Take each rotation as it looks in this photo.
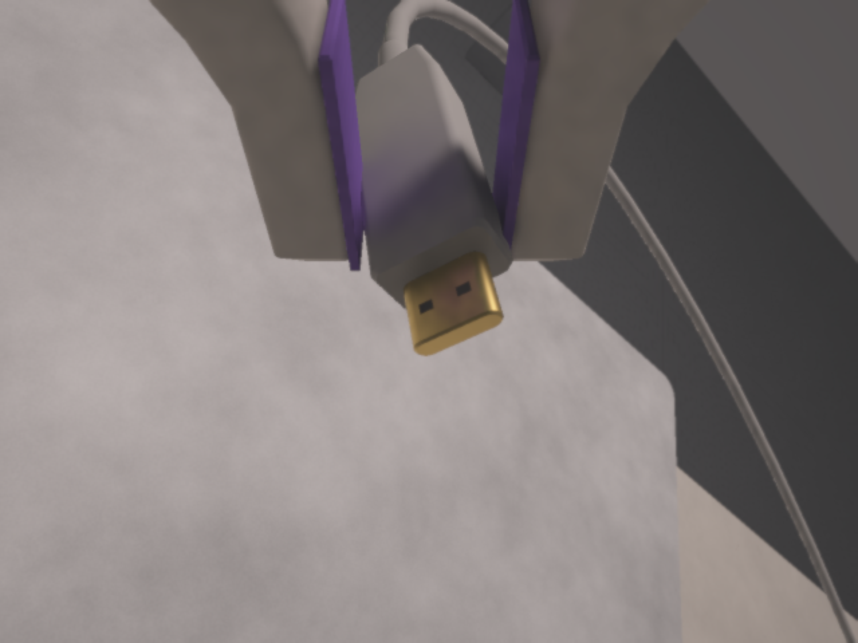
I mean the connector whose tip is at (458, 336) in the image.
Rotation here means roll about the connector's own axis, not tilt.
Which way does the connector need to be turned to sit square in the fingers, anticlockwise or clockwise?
clockwise
